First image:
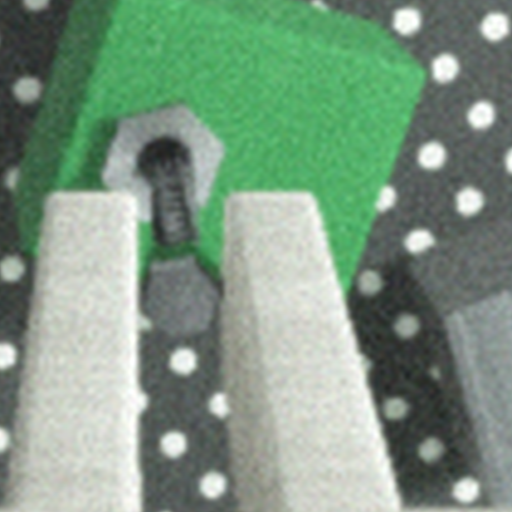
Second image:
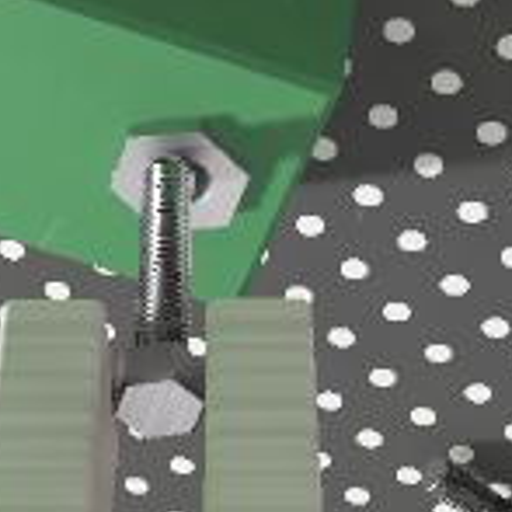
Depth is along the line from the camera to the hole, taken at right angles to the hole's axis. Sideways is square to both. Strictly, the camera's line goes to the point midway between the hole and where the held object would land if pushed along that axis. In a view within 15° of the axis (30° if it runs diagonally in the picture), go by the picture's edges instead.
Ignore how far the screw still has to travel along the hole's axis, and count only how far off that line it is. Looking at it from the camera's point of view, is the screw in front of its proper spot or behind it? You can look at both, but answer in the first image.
behind
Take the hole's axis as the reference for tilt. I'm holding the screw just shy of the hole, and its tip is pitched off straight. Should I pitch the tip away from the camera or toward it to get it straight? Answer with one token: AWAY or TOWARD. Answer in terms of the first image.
TOWARD
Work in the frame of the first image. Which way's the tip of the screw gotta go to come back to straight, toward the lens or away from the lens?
Toward
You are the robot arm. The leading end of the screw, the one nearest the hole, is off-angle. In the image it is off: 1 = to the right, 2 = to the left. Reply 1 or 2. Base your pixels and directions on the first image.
1
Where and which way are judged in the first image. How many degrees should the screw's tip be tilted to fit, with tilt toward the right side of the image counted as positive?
-7°
